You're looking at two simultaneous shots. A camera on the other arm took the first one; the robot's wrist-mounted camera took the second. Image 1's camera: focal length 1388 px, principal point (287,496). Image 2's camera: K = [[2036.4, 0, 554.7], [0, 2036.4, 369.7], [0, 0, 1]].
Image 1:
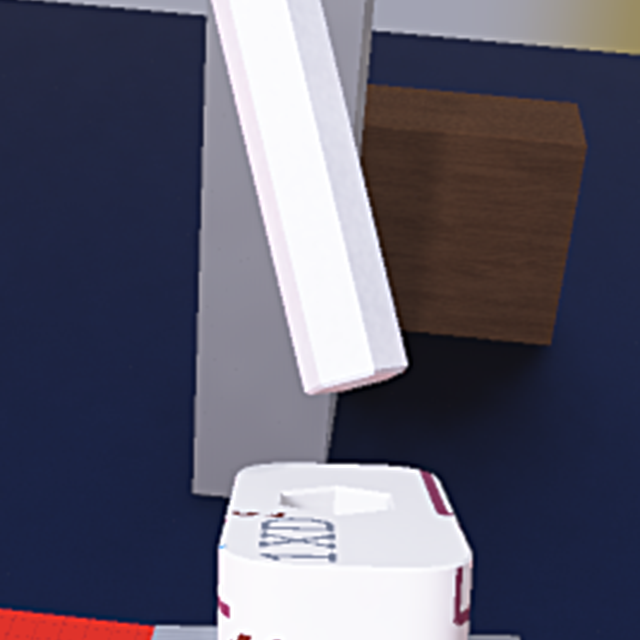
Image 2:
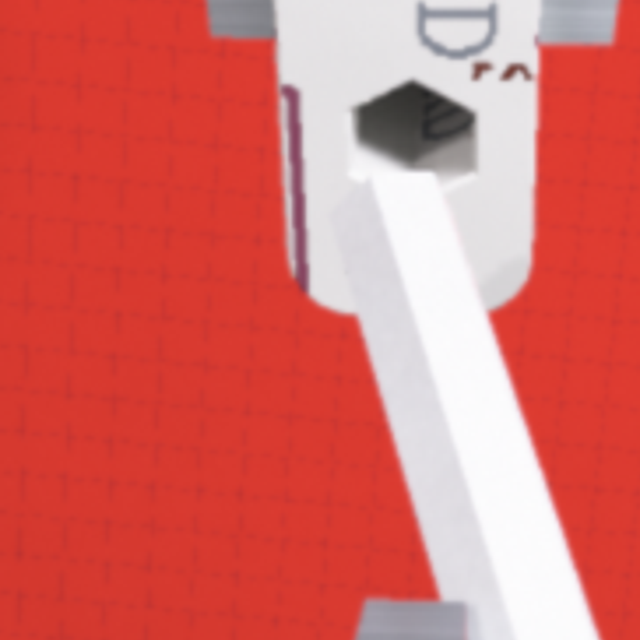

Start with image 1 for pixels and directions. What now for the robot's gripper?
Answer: Swing the gripped part's rear end 15° to the right and 13° toward the viewer, pivoting on its tip. Turn it 19° clockwise, as seen from its rear end. Shift the gripped part 1.3 mm to the left and 0.8 mm away from the viewer. Then guide it straight in.
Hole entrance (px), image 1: (336,499)
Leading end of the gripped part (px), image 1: (356,383)
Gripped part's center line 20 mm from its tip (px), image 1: (298,140)
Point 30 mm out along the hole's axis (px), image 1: (349,119)
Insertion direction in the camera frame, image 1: [-0.03, 0.98, 0.22]
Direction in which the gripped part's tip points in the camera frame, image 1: [0.23, 0.97, -0.02]
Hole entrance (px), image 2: (412,143)
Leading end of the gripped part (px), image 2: (389,209)
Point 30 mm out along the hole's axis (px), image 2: (397,408)
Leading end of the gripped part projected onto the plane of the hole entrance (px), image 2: (394,133)
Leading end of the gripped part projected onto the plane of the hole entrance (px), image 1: (352,502)

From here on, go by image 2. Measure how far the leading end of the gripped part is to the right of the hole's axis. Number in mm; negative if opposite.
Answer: -1.3

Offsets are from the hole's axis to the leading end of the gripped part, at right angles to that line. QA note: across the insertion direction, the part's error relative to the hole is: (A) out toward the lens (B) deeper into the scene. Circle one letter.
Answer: A

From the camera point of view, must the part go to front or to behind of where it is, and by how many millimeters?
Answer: To behind, 0.7 mm
